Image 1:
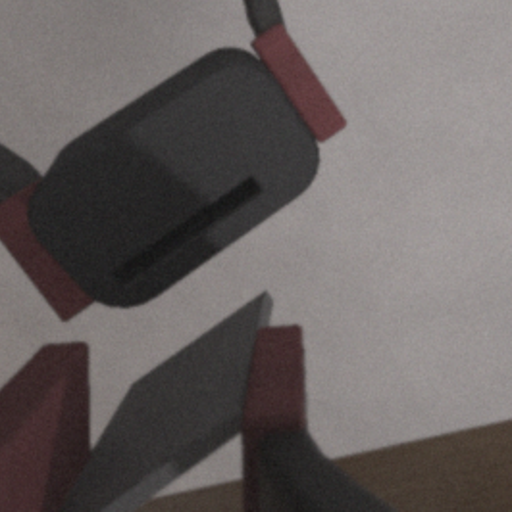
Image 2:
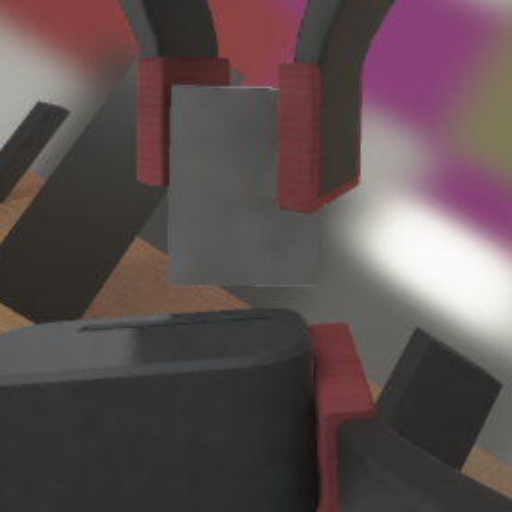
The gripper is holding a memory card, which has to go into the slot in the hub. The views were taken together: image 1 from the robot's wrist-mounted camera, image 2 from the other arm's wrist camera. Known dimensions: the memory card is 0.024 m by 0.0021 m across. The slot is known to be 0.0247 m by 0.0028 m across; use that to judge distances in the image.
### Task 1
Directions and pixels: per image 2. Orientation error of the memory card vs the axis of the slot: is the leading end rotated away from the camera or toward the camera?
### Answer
away
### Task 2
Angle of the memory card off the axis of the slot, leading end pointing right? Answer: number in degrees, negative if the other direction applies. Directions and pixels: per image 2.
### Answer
-2
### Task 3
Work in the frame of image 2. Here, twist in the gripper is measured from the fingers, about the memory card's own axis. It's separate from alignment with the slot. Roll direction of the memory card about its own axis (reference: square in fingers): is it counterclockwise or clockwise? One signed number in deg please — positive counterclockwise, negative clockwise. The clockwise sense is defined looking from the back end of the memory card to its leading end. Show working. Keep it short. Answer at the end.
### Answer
Across its leading end, its midline runs from [167, 283] to [316, 284]
Square in the fingers, that would run from [185, 266] to [308, 303]
So it's rolled about 32° counterclockwise
Final answer: +32
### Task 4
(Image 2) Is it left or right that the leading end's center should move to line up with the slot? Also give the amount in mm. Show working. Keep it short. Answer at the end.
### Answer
Leading end at [243, 283], slot at [180, 321]
Gap along the axis ≈ 2.0 mm
Pushed straight in, it lands at [243, 296]
Its miss has a component of 62.8 px right
Scale that way ≈ 6.95 px/mm
Offset = 62.8 / 6.95 = 9.0 mm
Final answer: left, 9.0 mm
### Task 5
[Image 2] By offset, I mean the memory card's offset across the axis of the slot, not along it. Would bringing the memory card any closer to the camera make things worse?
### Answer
No
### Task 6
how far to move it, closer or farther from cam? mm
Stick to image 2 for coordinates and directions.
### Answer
closer, 14.5 mm
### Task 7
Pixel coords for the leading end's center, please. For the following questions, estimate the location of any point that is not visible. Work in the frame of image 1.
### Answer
[204, 341]
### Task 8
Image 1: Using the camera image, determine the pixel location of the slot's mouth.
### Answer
[187, 232]
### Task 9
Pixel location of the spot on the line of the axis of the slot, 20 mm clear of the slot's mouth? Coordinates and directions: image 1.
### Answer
[188, 311]
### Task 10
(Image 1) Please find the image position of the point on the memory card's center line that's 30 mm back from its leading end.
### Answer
[144, 479]
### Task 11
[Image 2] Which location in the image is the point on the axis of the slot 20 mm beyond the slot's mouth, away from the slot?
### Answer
[180, 168]
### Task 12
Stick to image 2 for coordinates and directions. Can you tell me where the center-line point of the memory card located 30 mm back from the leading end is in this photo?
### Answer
[249, 100]
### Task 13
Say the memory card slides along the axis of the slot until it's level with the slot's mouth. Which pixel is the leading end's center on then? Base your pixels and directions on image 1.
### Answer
[203, 333]
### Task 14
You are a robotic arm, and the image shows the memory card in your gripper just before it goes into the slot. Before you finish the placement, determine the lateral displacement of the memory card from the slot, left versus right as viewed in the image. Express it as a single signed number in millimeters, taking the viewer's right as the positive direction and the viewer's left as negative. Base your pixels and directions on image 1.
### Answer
+1.9 mm
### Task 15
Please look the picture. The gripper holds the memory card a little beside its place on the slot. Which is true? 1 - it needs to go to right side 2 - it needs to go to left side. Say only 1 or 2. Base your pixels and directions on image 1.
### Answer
2
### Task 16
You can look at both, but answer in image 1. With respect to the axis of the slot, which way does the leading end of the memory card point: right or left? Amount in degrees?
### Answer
right, 12°
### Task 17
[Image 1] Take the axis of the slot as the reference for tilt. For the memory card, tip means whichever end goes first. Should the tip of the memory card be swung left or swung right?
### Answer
It should be swung left.
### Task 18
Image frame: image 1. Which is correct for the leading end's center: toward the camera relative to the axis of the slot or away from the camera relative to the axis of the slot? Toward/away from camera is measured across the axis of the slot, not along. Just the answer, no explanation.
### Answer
away
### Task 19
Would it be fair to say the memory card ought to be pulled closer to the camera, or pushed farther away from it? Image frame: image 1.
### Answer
pulled
